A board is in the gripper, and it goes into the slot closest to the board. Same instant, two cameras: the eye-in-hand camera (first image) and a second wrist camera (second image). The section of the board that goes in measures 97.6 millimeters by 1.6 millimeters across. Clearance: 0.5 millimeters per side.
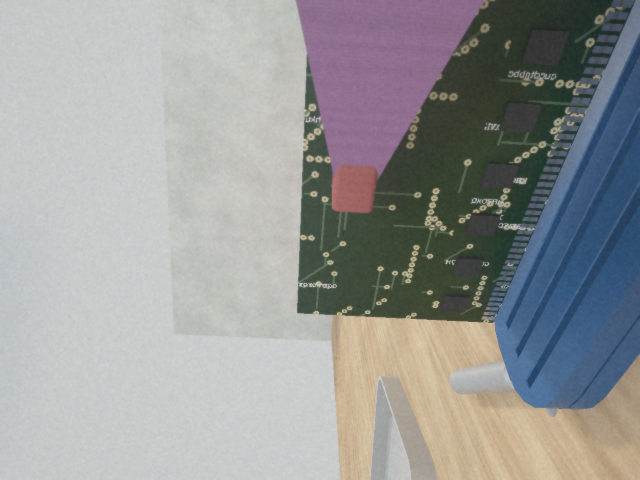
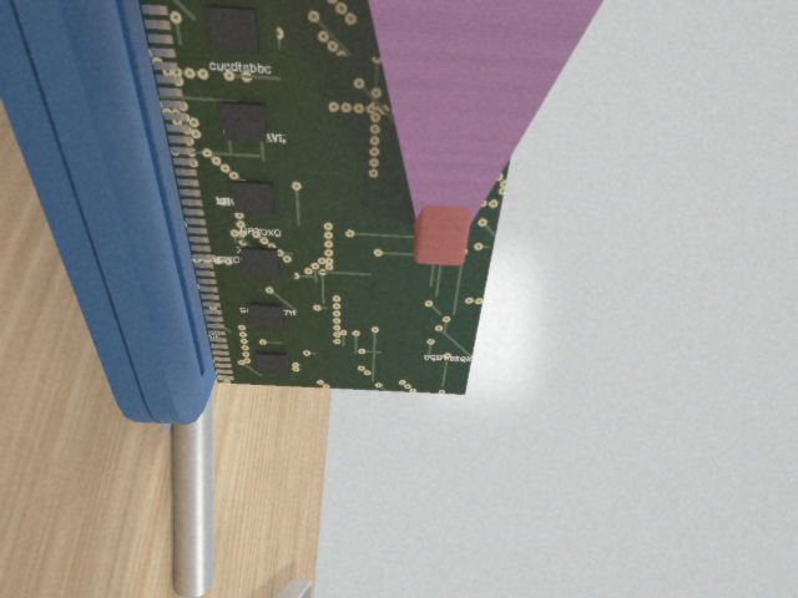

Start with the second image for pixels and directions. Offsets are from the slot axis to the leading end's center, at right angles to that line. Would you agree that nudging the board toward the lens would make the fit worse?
Yes
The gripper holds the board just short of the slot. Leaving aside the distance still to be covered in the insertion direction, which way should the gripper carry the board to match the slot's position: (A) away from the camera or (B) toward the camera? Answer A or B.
A
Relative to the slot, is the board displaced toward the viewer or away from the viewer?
Toward the viewer
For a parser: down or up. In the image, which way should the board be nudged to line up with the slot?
up
